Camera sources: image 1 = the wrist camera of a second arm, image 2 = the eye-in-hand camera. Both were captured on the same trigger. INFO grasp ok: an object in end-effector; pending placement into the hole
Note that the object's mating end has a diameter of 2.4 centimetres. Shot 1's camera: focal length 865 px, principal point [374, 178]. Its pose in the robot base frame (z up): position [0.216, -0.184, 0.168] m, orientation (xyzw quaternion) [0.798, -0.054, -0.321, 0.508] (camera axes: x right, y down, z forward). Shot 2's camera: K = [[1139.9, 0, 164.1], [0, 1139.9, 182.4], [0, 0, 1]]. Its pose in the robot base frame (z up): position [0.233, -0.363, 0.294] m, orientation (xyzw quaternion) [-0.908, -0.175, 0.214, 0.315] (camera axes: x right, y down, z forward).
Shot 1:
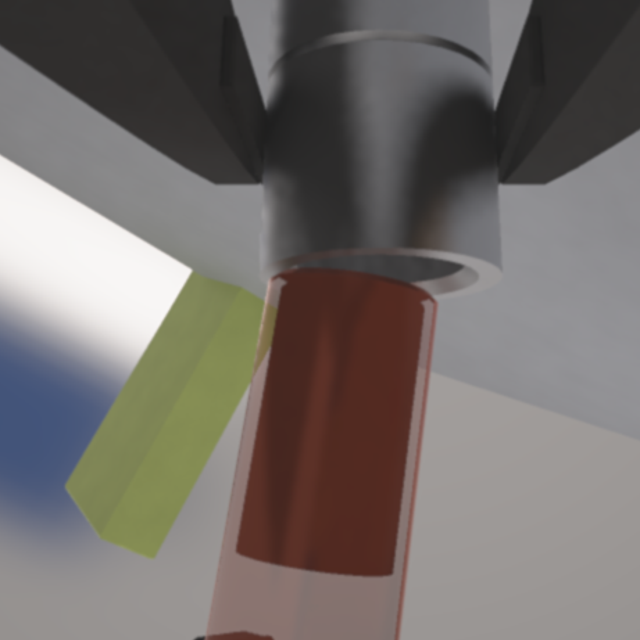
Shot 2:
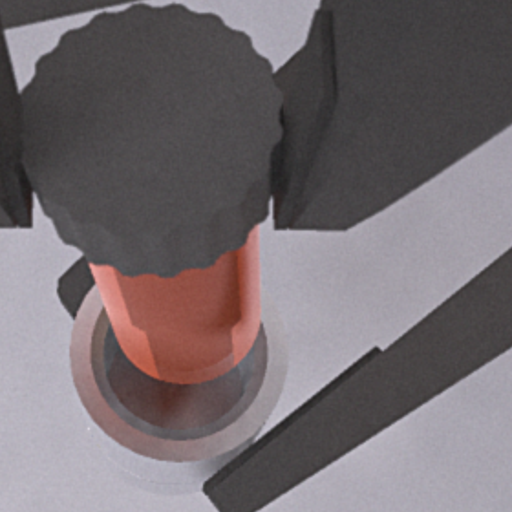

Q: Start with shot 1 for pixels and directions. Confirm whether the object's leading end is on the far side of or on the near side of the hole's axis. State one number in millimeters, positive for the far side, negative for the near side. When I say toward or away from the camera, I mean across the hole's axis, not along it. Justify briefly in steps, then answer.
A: Shot 1: leading end at [354, 286], hole at [380, 279]
Shot 2: leading end at [186, 313], hole at [179, 350]
Let g be the gap along the axis, d the offset away from shot 1's camera, and s the offset to the right in shot 1
s ≈ -3.7 mm
In shot 1 it looks 1.1 mm out along the axis: 0.97 g + 0.22 d = 1.1
In shot 2 it looks 6.0 mm out along the axis: 0.22 g - 0.69 d - 0.69 s = 6.0
Solving: g = 2.1 mm, d = -4.3 mm
=> -4.3

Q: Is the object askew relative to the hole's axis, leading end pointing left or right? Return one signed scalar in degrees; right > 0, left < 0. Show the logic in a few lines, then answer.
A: Leading end at [354, 286]
30 mm back along its center line: [321, 511]
If it were straight, that would be at [352, 513]
The difference has a component of 31.2 px left
At about 7.69 px/mm, that's 31.2 / 7.69 = 4.1 mm
Its tail end leans asin(4.1 / 30) = 8° that way, so its leading end points right
=> 8

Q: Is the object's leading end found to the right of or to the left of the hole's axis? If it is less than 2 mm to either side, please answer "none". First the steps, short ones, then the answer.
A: Leading end at [354, 286], hole at [380, 279]
Gap along the axis ≈ 2.1 mm
Pushed straight in, it lands at [354, 272]
Its miss has a component of 25.9 px left
Scale that way ≈ 6.92 px/mm
Offset = 25.9 / 6.92 = 3.7 mm
=> left

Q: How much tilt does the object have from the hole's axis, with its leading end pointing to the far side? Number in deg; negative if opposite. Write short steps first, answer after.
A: If it were straight, the object would be seen about 78° from end-on
It's seen about 79° from end-on
Its tail end leans 79 - 78 = 1° to the far side, so its leading end points to the near side
=> -1
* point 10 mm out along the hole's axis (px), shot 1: [380, 347]
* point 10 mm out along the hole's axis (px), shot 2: [181, 336]
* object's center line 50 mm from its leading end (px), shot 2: [160, 174]
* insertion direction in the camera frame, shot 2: [-0.02, 0.36, 0.93]
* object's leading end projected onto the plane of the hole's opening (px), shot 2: [186, 316]

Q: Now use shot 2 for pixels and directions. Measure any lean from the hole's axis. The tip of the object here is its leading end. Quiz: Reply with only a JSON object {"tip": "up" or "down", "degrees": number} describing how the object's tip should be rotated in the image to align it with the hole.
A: {"tip": "up", "degrees": 5}
